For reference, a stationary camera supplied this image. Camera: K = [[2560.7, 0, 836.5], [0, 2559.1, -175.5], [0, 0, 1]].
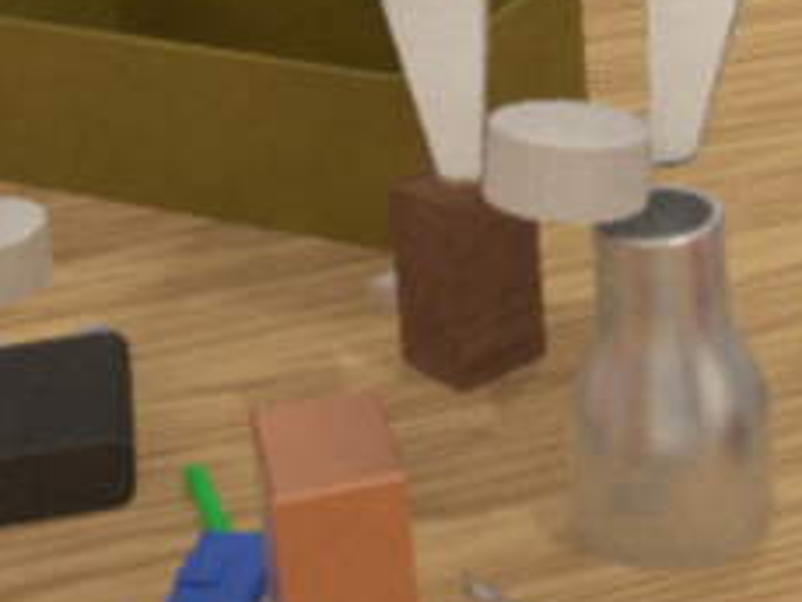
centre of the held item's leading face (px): [565, 196]
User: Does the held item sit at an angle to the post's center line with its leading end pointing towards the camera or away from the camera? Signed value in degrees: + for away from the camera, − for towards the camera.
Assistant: -7
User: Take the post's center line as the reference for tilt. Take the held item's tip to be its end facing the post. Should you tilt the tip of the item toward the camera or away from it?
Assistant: away
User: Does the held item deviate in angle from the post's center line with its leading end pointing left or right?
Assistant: left
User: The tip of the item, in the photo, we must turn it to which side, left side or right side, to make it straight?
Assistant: right
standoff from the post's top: 4 mm
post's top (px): [658, 213]
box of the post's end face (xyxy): [594, 185, 723, 242]
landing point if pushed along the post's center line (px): [567, 217]
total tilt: 10°
